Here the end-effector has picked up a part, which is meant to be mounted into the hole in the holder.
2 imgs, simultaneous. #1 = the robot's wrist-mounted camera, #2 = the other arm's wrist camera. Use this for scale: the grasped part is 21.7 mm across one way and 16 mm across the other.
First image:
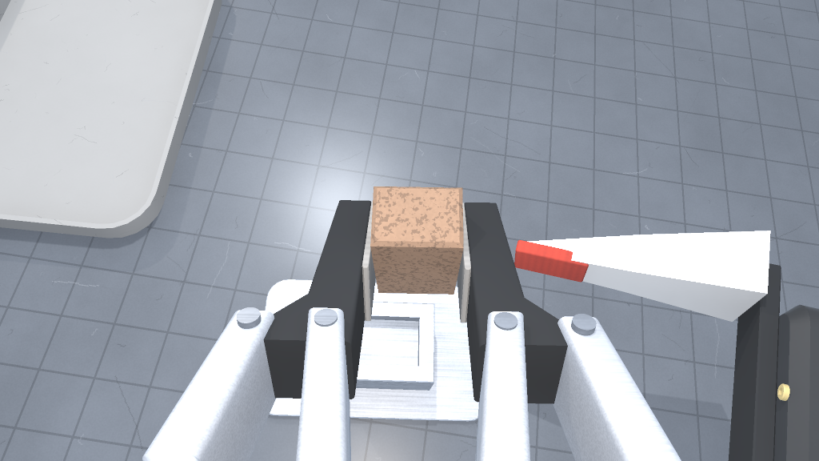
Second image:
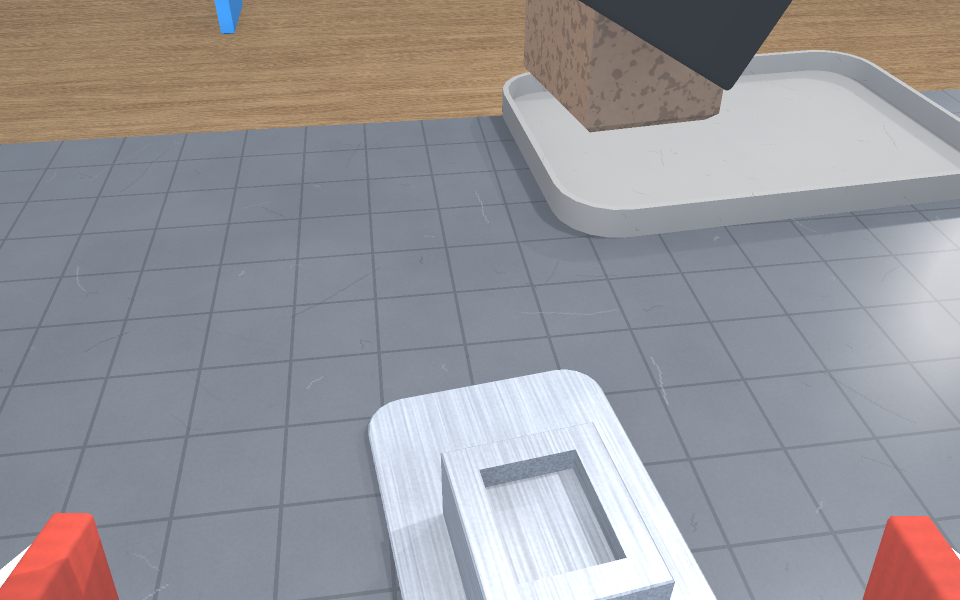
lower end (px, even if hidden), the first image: (416, 268)
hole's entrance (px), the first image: (388, 340)
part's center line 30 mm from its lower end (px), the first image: (417, 225)
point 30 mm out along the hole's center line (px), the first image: (390, 322)
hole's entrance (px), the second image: (549, 511)
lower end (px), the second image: (613, 95)
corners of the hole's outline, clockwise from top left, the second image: (479, 469), (575, 449), (626, 557), (518, 584)
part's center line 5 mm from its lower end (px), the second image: (617, 54)
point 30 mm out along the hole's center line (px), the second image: (560, 407)
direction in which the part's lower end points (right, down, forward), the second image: [0.00, 0.82, 0.57]
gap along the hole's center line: 90.2 mm
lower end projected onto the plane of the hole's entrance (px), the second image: (559, 533)
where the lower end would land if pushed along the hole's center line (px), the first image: (400, 340)
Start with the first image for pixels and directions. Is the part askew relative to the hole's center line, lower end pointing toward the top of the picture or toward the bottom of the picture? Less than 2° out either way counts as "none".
none
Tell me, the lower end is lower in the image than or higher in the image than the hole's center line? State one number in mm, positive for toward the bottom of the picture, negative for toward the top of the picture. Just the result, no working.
-0.2
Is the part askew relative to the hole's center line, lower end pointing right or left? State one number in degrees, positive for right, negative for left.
4
